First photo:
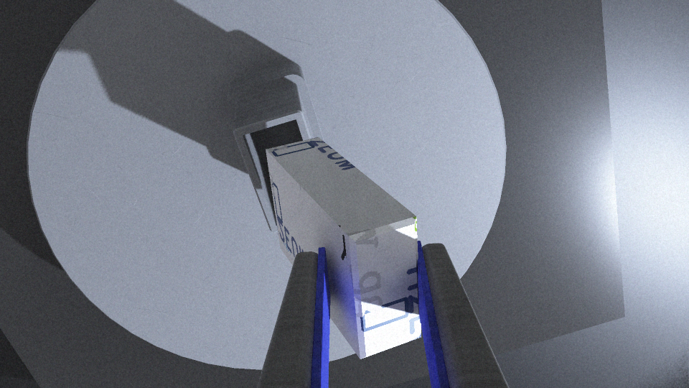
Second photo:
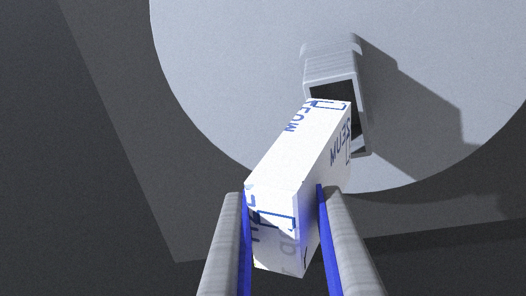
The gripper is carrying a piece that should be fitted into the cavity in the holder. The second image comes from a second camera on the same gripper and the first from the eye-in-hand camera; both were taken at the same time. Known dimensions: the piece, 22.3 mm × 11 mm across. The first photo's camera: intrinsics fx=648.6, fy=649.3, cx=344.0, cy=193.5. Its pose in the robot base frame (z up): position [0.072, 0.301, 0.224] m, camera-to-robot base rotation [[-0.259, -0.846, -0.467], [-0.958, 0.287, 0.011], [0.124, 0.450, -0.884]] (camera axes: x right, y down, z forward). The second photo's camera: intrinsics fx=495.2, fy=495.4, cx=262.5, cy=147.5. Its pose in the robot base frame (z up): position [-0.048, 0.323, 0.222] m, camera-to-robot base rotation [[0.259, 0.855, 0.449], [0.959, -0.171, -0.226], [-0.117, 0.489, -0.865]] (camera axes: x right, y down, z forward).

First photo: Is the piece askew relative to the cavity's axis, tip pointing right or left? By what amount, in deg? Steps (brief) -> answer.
Tip at (297, 192)
30 mm back along its center line: (359, 259)
If it were straight, that would be at (308, 274)
The difference has a component of 52.0 px right
At about 6.06 px/mm, that's 52.0 / 6.06 = 8.6 mm
Its tail end leans asin(8.6 / 30) = 17° that way, so its tip points left
Final answer: 17° left
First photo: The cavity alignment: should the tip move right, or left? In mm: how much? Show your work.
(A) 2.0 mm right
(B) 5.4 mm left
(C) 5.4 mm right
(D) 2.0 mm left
Tip at (297, 192), cavity at (285, 174)
Gap along the axis ≈ 9.5 mm
Pushed straight in, it lands at (295, 173)
Its miss has a component of 9.3 px right
Scale that way ≈ 4.61 px/mm
Offset = 9.3 / 4.61 = 2.0 mm
Final answer: D
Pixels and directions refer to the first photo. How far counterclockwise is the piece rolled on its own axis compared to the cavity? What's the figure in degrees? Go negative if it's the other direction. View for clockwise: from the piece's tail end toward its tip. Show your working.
Across its tip, its midline runs from (275, 198) to (319, 187)
Matched to the cavity, that would run from (276, 202) to (318, 183)
So it's rolled about 11° clockwise
Final answer: -11
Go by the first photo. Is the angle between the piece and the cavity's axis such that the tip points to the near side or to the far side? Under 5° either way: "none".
none
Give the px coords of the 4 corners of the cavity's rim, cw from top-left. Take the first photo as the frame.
(242, 135), (296, 119), (326, 211), (276, 225)
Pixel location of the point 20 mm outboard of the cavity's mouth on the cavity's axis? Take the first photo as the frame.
(290, 219)
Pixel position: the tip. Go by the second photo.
(331, 136)
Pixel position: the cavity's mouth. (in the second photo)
(338, 120)
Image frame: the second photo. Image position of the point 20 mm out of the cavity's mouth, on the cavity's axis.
(339, 156)
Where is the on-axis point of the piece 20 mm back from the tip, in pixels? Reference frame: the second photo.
(306, 177)
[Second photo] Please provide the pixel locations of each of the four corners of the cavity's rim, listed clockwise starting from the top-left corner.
(309, 87), (351, 78), (366, 151), (325, 158)
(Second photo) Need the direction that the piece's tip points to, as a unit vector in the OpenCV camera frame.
[0.39, -0.50, 0.77]
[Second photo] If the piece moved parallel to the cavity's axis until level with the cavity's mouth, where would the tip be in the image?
(331, 120)
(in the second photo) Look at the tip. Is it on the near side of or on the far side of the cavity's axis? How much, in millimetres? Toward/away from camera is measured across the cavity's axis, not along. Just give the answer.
0.1 mm to the far side
